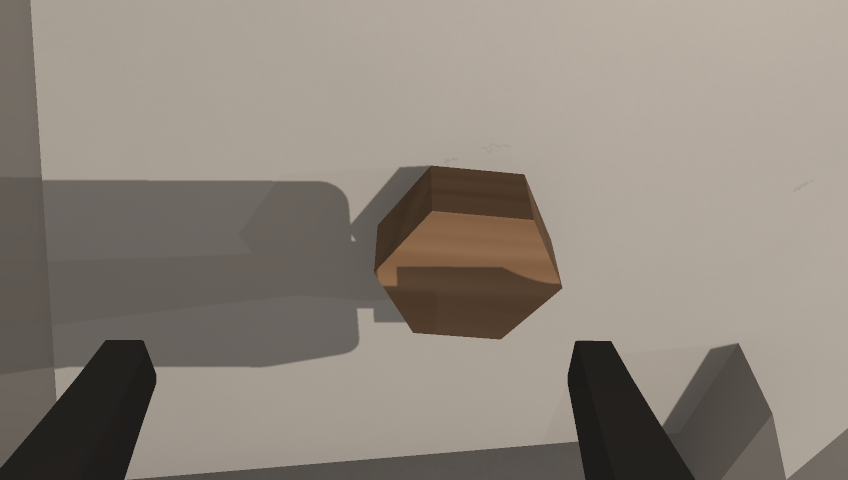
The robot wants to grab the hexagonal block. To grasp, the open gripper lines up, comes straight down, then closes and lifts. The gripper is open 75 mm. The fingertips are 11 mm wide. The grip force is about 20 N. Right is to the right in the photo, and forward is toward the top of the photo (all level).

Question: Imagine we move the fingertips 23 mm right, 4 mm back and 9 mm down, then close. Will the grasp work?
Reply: No
